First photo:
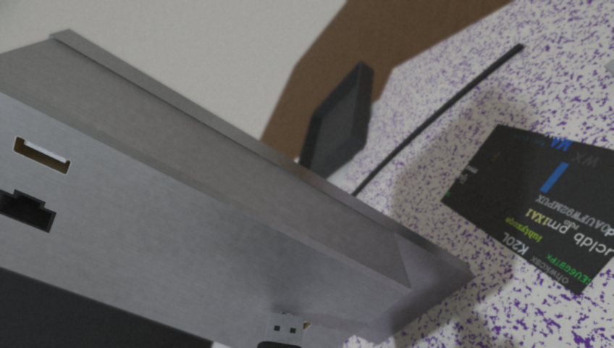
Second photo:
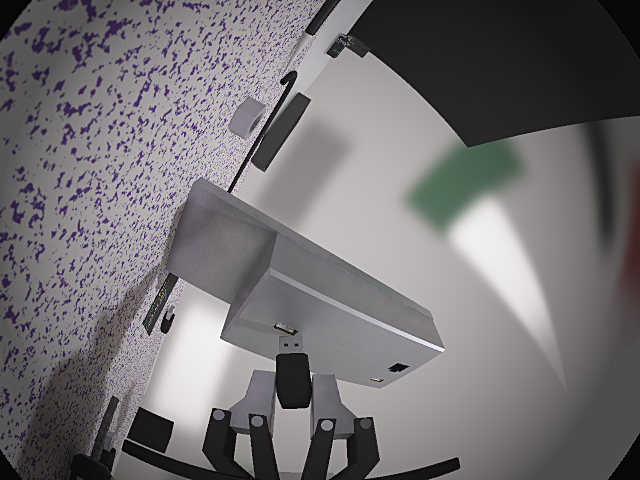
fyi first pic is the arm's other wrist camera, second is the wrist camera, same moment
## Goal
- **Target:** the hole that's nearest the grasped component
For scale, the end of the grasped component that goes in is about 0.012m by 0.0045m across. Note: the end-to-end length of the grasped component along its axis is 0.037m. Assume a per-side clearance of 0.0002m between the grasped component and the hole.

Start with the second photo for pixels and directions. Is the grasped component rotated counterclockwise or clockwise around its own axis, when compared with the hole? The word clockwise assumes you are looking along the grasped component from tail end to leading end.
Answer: Counterclockwise
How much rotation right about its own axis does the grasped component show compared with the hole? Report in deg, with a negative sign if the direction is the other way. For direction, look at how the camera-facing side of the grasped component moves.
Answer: -30
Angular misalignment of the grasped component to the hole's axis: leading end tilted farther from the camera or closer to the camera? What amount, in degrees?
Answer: 0°
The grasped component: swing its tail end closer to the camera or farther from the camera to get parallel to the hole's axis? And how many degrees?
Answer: 0°
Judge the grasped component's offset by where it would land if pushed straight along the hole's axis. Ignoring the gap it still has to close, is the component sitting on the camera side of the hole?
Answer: No
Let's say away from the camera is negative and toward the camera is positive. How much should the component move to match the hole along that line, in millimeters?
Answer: +4.6 mm
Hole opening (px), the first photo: (294, 321)
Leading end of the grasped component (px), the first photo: (287, 318)
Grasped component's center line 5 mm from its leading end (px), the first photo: (284, 331)
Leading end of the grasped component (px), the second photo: (290, 338)
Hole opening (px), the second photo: (285, 329)
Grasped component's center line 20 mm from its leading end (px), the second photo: (292, 372)
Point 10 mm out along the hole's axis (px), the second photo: (284, 345)
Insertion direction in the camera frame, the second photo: [-0.01, -0.54, 0.84]
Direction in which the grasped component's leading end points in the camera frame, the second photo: [-0.12, -0.55, 0.83]
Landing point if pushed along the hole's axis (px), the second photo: (290, 334)
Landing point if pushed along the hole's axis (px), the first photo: (287, 312)
